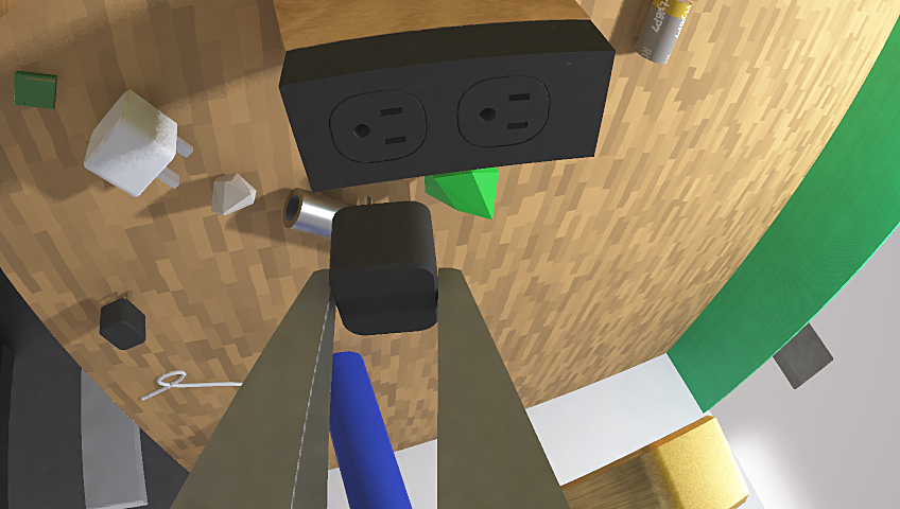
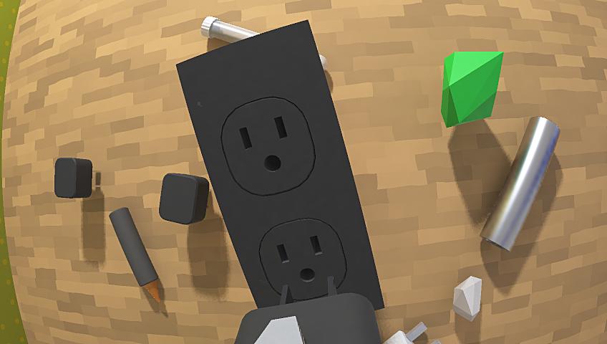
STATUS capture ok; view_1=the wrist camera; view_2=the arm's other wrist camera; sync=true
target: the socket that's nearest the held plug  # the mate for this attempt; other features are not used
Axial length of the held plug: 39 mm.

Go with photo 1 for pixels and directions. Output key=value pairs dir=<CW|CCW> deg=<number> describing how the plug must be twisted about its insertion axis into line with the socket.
dir=CCW deg=2.0

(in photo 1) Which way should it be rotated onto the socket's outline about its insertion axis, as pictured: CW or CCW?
CCW

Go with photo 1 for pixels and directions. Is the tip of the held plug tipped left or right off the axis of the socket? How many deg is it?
2.4° right

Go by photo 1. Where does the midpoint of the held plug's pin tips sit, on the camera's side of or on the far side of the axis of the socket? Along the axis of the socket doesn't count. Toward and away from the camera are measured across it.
far side

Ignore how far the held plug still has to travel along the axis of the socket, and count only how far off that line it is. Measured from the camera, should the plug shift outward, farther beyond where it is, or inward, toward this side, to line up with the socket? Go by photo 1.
Inward

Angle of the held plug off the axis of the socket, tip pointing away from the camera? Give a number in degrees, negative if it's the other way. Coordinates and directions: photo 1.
+1.0
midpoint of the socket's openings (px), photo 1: (378, 128)
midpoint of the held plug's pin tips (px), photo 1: (383, 198)
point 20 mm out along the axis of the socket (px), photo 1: (381, 166)
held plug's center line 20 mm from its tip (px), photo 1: (385, 248)
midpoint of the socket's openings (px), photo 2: (303, 261)
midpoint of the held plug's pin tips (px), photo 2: (314, 303)
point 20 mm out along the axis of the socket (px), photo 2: (300, 288)
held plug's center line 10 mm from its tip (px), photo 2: (314, 324)
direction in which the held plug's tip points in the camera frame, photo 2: [0.05, -0.24, 0.97]
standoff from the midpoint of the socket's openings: 30.0 mm
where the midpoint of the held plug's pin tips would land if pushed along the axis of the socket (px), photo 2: (314, 260)
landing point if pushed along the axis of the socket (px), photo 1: (379, 138)
